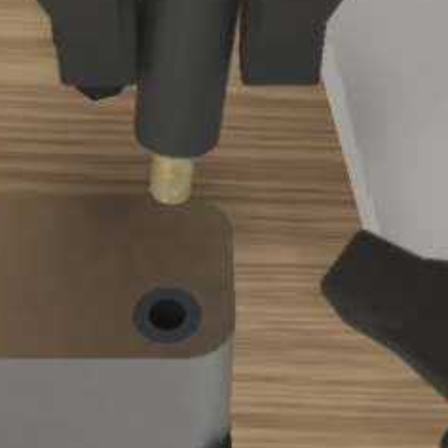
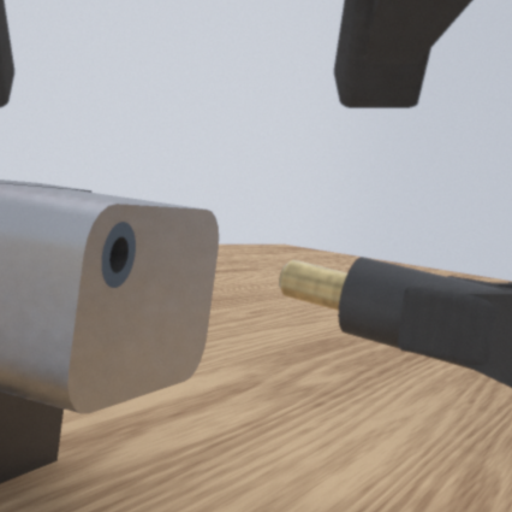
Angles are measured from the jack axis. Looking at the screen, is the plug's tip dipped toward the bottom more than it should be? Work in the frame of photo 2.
No
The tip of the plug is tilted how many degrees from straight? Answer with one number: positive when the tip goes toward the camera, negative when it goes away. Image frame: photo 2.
-5°
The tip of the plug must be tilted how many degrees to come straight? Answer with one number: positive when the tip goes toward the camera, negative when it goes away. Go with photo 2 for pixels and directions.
+5°
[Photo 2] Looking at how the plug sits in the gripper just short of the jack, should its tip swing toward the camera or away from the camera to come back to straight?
Its tip should swing 5° toward the camera.
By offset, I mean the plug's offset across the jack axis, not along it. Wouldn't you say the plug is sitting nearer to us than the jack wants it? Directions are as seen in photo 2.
Yes
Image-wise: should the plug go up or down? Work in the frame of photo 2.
Down
